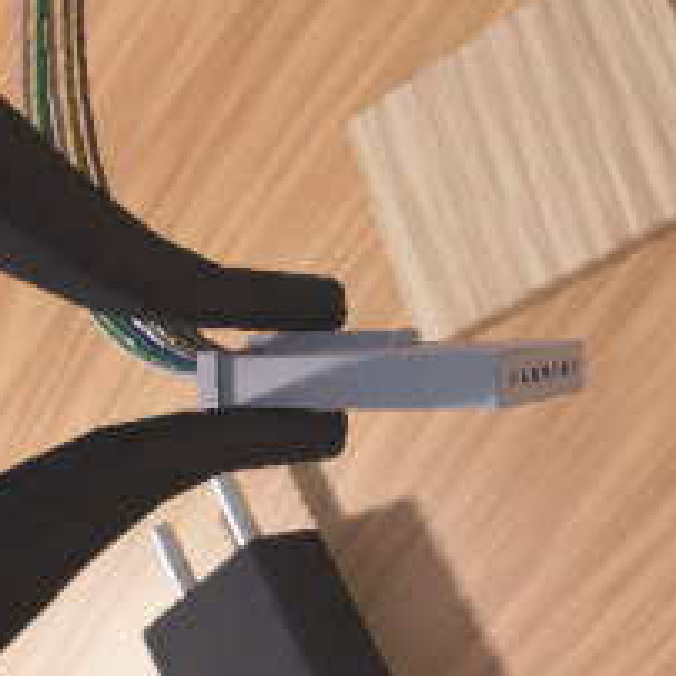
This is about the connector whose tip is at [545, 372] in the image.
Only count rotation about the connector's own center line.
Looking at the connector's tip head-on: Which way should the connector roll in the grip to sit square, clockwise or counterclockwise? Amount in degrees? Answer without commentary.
Clockwise, 4°
